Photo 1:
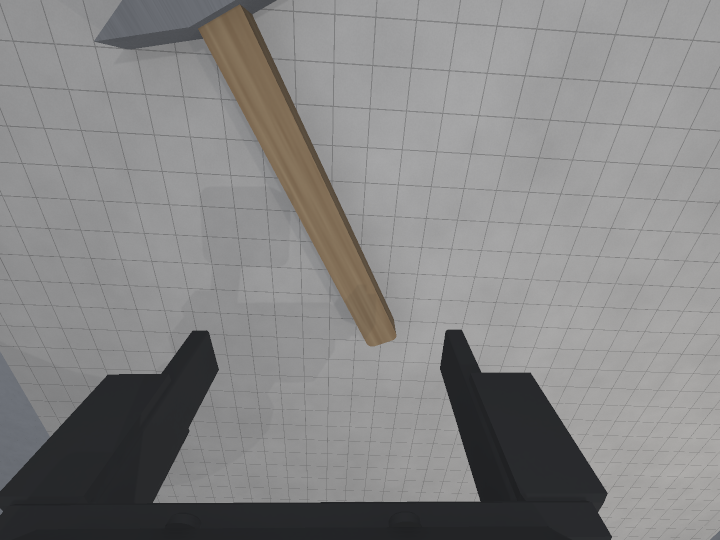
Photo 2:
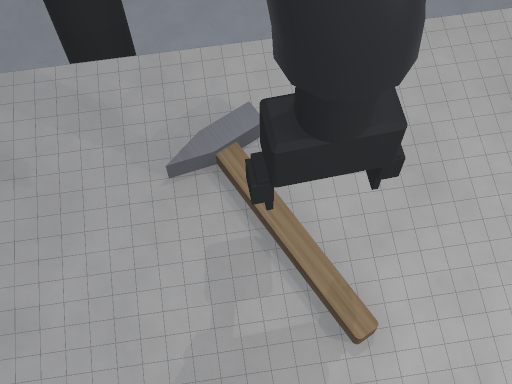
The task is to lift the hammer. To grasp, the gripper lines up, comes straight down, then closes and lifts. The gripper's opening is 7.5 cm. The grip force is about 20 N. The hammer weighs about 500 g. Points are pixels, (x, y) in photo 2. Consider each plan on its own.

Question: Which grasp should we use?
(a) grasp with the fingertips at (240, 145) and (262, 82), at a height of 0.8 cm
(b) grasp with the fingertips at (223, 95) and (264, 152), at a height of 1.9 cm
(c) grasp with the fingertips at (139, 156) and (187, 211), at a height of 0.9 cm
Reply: (b)

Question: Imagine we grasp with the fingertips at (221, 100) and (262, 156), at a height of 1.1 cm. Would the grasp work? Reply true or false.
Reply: true

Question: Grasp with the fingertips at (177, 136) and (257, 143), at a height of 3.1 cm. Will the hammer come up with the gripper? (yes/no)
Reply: no

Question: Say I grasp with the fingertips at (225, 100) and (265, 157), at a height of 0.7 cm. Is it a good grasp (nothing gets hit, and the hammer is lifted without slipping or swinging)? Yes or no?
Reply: Yes
